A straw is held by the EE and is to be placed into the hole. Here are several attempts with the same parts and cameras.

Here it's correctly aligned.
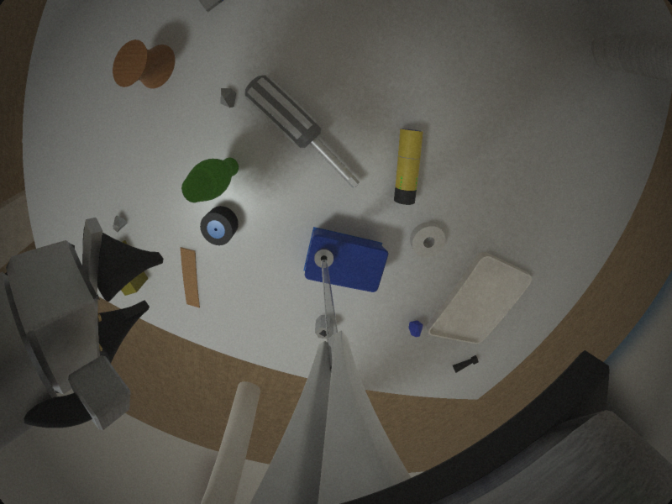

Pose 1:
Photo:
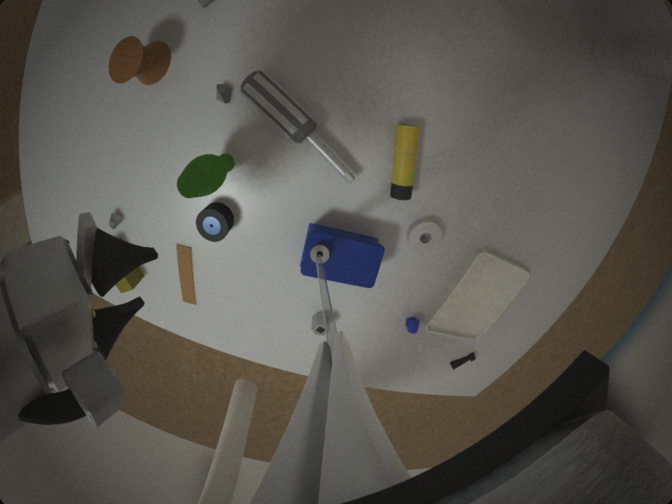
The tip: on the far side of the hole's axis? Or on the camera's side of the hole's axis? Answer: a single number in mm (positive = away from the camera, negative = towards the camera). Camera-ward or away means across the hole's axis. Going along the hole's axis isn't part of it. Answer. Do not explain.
-0.6

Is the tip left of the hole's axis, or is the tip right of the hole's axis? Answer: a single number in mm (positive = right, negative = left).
-1.4

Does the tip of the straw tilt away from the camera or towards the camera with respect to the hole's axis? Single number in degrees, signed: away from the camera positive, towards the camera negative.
-1.7

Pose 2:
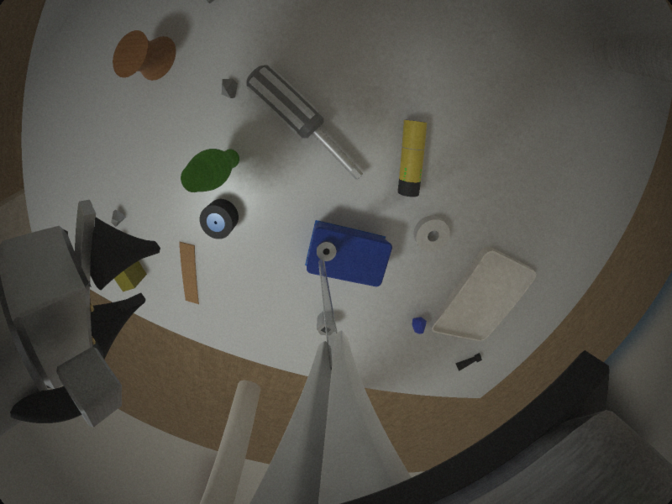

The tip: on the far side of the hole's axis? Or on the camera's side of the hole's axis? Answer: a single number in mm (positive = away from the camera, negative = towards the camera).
7.3

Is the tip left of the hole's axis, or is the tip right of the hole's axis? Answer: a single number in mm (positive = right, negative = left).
-5.3

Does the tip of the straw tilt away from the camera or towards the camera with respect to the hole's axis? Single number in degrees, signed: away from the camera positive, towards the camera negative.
-0.1

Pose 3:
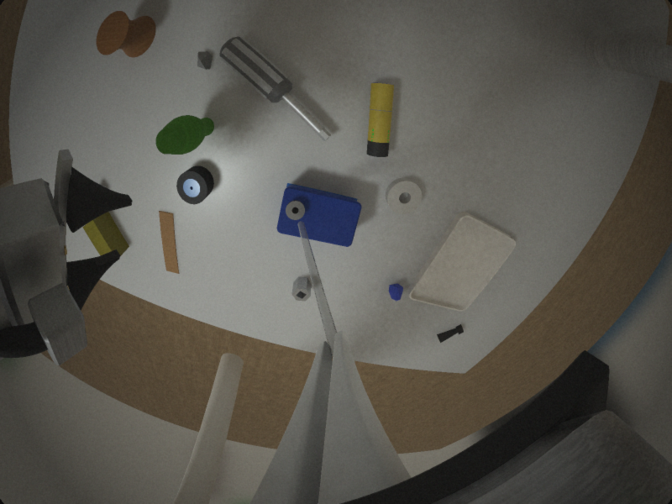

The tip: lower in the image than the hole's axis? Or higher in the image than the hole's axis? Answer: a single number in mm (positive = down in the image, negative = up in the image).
7.4

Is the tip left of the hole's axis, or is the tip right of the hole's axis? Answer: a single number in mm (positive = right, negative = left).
5.5

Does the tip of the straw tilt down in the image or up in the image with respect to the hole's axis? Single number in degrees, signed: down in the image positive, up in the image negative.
-12.8

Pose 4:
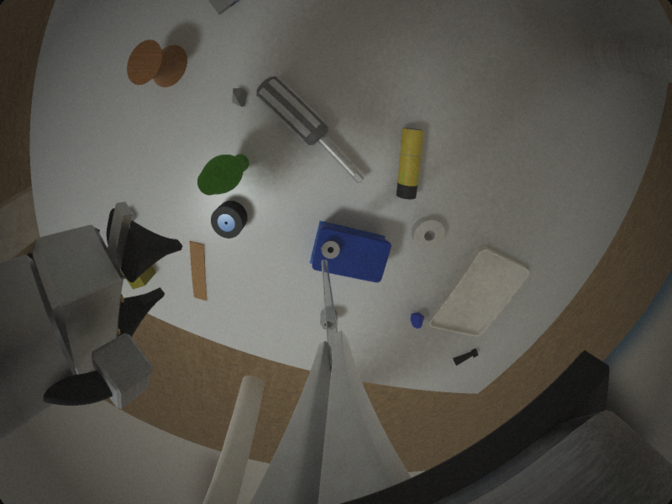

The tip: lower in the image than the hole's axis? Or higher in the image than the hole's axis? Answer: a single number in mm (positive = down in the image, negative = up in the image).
4.6

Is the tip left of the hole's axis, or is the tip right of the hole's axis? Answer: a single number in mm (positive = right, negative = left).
-6.9

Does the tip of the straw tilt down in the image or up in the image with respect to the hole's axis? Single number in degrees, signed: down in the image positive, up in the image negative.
0.0

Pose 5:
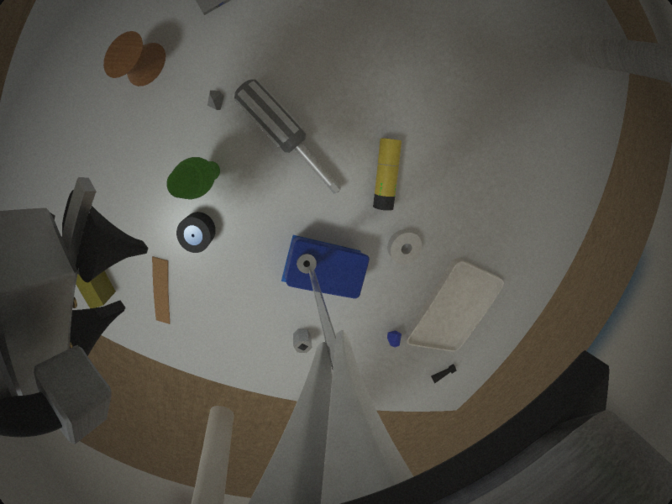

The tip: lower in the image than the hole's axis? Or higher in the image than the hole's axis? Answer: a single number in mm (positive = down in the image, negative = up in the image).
5.9

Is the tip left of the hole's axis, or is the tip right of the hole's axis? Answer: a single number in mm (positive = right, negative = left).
3.5

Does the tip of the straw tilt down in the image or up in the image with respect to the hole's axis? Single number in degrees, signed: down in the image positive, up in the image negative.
-2.5

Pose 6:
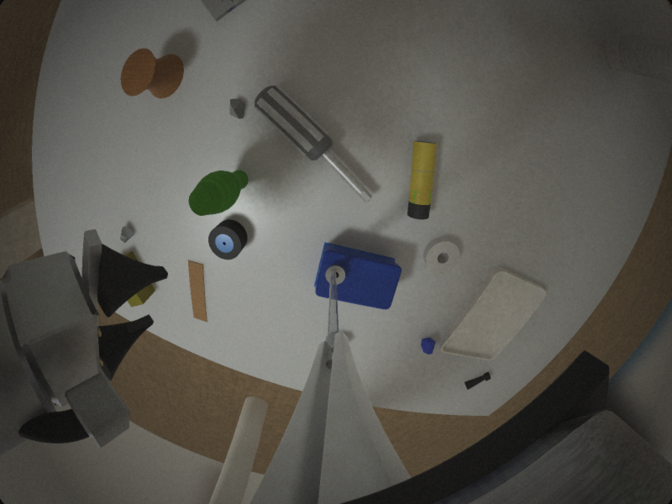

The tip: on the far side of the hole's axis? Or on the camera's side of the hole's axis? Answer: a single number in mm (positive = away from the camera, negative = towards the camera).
-1.6

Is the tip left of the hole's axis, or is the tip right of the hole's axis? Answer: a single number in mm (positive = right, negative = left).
-1.8

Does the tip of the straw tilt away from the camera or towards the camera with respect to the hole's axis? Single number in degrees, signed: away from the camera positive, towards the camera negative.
2.1
